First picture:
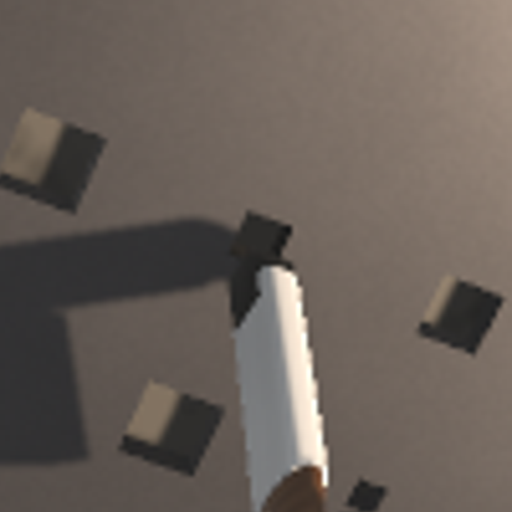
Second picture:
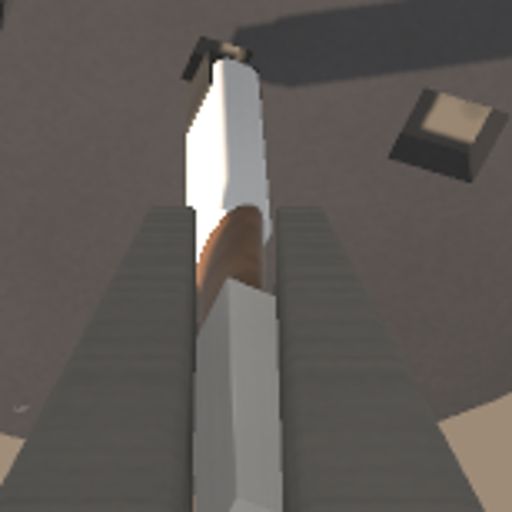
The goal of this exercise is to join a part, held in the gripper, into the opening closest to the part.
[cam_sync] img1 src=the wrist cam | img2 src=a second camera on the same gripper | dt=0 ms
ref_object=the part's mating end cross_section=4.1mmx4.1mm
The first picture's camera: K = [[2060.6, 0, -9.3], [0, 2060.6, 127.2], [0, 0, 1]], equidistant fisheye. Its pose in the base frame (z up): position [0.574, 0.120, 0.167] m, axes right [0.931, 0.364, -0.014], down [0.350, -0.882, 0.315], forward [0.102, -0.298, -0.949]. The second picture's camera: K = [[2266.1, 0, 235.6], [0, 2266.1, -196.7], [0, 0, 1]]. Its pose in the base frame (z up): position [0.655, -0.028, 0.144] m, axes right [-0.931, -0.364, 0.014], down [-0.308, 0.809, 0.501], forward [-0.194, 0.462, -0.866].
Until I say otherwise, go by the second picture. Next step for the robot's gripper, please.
Swing the part's rear end 14 deg away from the camera, pivoting on its leading end. Turn it 4 deg counterclockwise, as seen from its rear end. Move the part 1.1 mm away from the camera. Then guide it straight in.
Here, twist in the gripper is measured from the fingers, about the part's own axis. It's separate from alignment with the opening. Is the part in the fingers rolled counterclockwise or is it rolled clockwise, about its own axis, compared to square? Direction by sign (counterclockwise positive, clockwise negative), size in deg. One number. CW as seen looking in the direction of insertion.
-25
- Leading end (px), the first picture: x=259, y=265
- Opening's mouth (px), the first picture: x=260, y=240
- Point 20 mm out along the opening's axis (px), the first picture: x=288, y=336
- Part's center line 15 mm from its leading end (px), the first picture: x=275, y=379
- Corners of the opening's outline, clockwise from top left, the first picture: x=247, y=209, x=293, y=227, x=273, y=270, x=227, y=253
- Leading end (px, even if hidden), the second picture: x=221, y=76
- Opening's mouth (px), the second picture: x=216, y=65
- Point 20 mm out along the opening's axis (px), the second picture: x=218, y=241
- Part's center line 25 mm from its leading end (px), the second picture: x=228, y=227
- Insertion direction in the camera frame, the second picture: [-0.01, -0.50, 0.87]
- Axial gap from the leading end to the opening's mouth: 2.9 mm
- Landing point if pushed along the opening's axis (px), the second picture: x=221, y=53
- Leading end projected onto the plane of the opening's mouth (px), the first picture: x=256, y=252
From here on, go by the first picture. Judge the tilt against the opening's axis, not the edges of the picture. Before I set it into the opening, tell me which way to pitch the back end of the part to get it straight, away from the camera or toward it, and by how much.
Toward the camera by 14°
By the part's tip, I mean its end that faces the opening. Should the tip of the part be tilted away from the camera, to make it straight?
Yes
